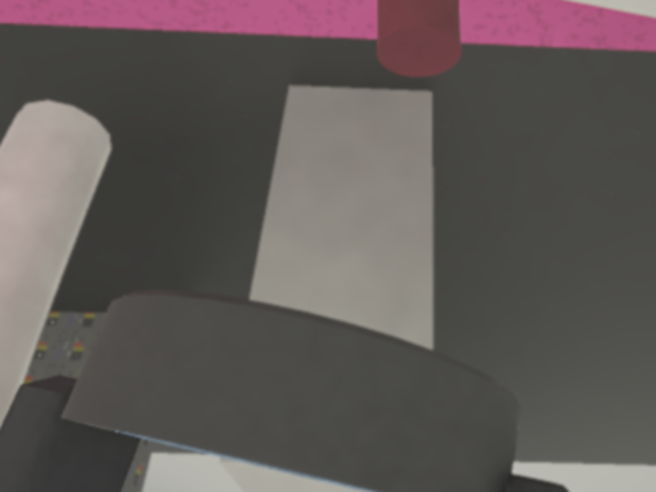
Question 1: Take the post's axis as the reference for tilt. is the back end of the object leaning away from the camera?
no

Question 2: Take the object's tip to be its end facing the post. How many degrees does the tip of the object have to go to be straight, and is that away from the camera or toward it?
4°, toward the camera

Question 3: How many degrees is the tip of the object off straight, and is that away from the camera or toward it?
4°, away from the camera

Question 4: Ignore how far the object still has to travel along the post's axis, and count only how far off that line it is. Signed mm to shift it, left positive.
-11 mm

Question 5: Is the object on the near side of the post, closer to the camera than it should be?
No

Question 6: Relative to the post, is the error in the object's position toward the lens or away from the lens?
Away from the lens

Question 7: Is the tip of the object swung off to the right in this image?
Yes.
